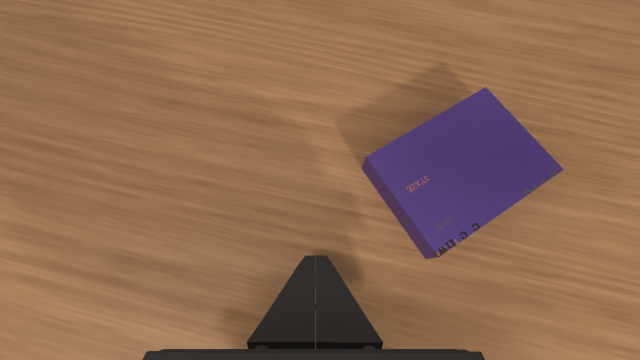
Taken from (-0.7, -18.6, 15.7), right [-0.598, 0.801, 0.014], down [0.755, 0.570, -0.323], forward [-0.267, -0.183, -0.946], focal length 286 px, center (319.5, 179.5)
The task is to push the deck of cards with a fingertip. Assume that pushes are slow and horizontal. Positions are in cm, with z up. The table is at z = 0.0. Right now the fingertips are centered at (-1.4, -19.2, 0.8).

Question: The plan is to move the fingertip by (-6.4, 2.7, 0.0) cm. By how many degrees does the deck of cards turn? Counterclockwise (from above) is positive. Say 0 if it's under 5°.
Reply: 0
